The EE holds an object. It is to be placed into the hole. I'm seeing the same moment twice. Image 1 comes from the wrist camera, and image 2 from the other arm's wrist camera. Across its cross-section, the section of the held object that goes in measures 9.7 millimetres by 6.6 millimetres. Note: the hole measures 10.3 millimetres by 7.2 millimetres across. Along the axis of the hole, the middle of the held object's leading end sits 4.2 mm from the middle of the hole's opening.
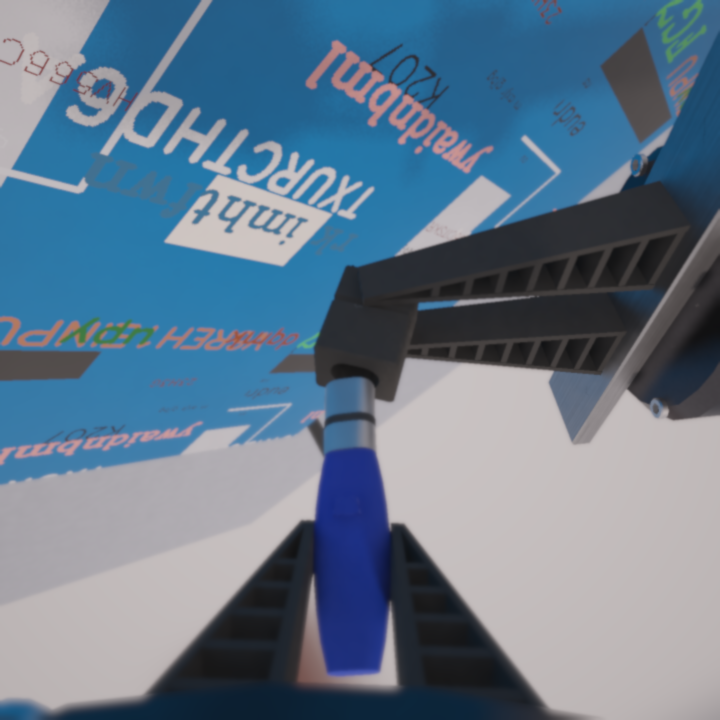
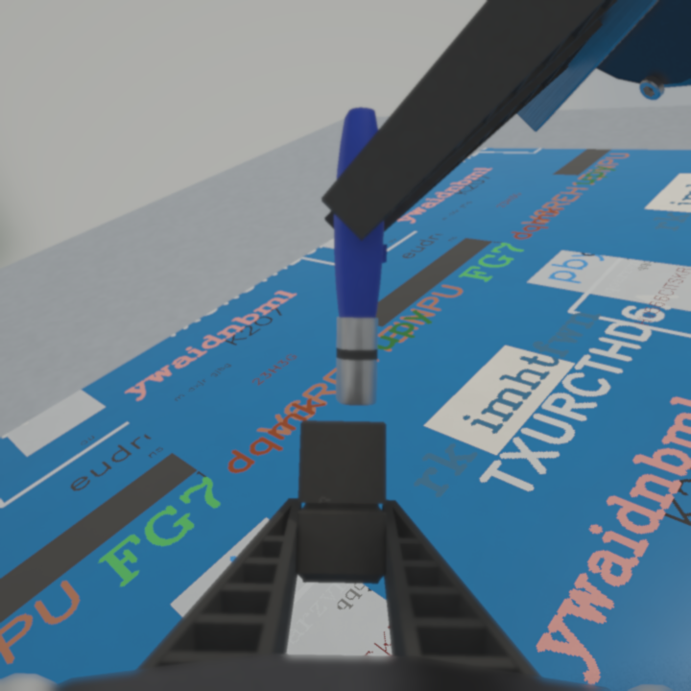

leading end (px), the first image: (349, 387)
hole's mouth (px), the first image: (354, 376)
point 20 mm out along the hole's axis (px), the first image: (326, 462)
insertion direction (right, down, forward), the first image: [0.25, -0.77, 0.58]
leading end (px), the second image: (355, 401)
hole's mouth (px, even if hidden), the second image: (343, 425)
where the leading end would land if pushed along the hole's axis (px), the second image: (355, 425)
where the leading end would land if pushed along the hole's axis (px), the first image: (355, 370)

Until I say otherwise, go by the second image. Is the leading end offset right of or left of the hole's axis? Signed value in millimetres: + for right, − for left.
2.1

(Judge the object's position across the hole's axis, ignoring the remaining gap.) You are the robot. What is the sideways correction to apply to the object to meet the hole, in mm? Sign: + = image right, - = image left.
-2.1 mm

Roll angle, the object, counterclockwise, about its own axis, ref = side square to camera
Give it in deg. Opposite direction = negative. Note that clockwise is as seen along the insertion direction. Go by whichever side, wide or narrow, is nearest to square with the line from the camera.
13

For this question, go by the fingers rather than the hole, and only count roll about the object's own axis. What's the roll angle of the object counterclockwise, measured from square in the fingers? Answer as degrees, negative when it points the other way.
12

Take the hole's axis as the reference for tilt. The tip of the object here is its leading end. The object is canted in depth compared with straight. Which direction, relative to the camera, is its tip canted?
Away from the camera

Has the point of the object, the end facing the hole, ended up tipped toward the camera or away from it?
Away from it

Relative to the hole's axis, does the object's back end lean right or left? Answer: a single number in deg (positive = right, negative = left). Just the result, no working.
0

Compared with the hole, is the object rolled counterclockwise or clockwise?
counterclockwise

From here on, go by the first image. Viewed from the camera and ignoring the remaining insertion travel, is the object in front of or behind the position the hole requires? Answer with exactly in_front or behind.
in_front

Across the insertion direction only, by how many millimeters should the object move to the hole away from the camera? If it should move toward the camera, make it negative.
+2.1 mm

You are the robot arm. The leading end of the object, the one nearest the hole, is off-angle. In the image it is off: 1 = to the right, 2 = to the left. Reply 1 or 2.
2

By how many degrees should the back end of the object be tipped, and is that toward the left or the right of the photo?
16°, toward the left.
